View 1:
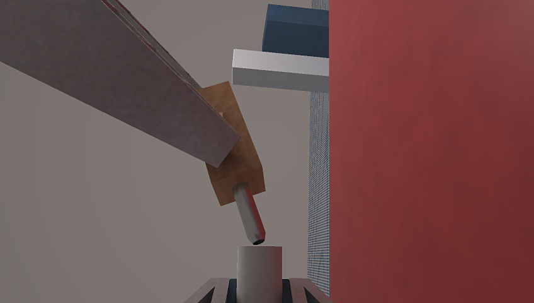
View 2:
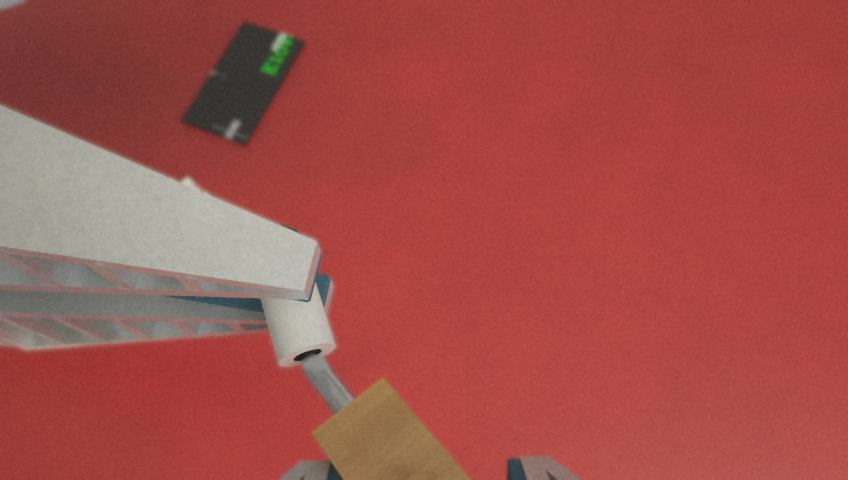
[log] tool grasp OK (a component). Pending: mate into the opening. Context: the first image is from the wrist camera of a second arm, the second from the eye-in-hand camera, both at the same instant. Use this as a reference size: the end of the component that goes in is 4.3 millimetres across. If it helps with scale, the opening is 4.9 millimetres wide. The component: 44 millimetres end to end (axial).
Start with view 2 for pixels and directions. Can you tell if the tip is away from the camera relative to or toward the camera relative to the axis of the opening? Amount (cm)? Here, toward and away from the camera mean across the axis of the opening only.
0.02 cm toward
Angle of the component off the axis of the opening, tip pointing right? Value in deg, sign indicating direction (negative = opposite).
-17
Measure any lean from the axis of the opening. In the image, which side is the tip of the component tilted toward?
Left
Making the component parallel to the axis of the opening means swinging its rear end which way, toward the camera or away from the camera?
away
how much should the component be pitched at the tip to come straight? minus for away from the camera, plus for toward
+21°
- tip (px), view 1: (258, 242)
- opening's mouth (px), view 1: (259, 246)
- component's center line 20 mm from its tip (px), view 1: (234, 169)
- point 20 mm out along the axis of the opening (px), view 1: (260, 158)
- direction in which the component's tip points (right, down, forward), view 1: [0.32, 0.78, -0.53]
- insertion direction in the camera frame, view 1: [0.00, 0.97, -0.26]
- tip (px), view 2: (309, 359)
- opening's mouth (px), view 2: (307, 355)
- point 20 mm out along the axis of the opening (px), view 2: (343, 475)
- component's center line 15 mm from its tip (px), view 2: (358, 423)
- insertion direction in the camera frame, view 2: [-0.36, -0.86, 0.38]
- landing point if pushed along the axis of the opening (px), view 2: (307, 354)
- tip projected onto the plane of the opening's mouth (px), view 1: (258, 246)
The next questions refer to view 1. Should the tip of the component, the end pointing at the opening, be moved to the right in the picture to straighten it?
No
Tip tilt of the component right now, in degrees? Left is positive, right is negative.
-19°
